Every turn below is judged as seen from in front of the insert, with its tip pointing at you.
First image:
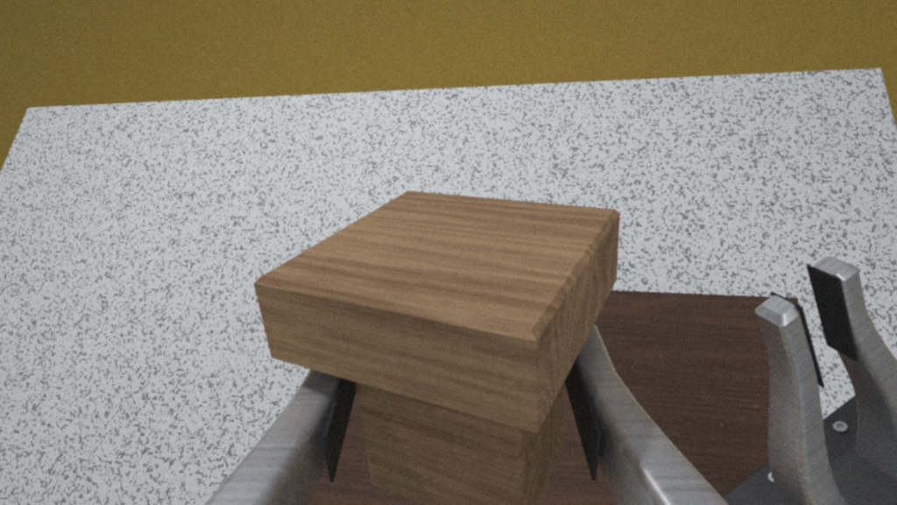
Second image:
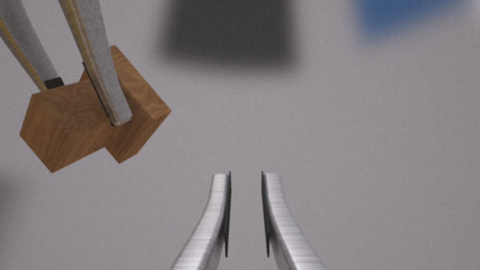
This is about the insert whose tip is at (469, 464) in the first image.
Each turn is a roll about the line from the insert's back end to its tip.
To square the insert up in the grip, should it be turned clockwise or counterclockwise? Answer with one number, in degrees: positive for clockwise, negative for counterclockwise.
27
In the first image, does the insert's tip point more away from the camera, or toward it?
Away
